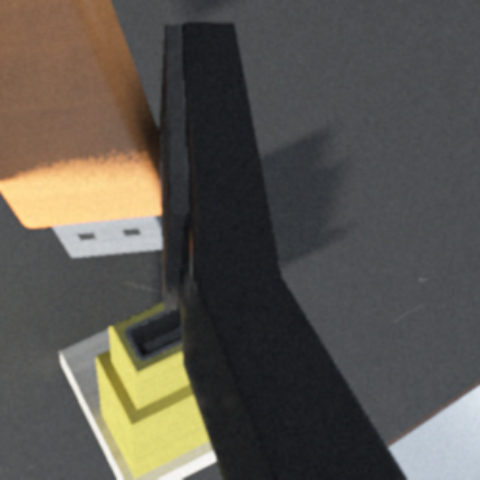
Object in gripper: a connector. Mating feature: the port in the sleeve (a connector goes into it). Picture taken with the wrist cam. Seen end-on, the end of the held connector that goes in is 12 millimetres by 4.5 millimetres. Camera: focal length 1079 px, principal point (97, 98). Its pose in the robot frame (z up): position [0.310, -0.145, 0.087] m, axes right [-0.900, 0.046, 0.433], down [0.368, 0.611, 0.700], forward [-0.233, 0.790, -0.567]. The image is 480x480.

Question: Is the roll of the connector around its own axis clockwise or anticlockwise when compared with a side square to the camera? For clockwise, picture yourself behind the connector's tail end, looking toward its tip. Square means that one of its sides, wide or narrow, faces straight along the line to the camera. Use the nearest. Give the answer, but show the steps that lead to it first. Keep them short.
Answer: Across its tip, its midline runs from (71, 241) to (168, 231)
Square to the camera, that would run from (75, 259) to (163, 213)
So it's rolled about 24° clockwise
Final answer: clockwise
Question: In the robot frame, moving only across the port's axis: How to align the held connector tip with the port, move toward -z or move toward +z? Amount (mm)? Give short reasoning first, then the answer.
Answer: Move to the right ≈ 6.7 mm, along [-0.90, 0.00, 0.44]
Move further from the camera ≈ 8.2 mm, along [-0.44, 0.00, -0.90]
z: 6.7 × 0.44 + 8.2 × -0.9 = -4.4 mm
Final answer: -z, 4.4 mm
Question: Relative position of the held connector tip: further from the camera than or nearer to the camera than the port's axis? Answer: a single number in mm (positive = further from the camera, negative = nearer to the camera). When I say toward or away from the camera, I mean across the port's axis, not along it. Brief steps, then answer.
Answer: Tip at (119, 236), port at (170, 327)
Gap along the axis ≈ 41.8 mm
Pushed straight in, it lands at (127, 378)
Its miss has a component of 50.0 px nearer to the camera
Scale that way ≈ 6.11 px/mm
Offset = 50.0 / 6.11 = 8.2 mm
Final answer: -8.2
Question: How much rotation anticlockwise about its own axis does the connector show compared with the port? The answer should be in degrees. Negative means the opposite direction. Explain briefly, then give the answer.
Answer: Across its tip, its midline runs from (71, 241) to (168, 231)
Matched to the port, that would run from (76, 261) to (162, 211)
So it's rolled about 27° clockwise
Final answer: -27
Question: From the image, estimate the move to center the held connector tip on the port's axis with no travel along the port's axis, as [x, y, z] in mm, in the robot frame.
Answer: [-9.6, 0.0, -4.4]
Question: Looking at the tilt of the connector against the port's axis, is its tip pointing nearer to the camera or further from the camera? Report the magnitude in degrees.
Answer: further, 6 deg
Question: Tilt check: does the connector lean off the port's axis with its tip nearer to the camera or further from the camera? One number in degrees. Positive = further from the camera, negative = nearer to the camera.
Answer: 6
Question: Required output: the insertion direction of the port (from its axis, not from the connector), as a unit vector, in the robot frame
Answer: [0.00, 1.00, 0.00]
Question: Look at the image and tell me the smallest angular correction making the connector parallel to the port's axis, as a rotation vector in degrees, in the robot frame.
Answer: [1, 0, -12]
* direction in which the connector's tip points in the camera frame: [0.23, 0.51, 0.83]
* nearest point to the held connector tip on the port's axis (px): (173, 178)
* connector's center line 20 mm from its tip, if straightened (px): (113, 139)
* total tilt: 12 deg
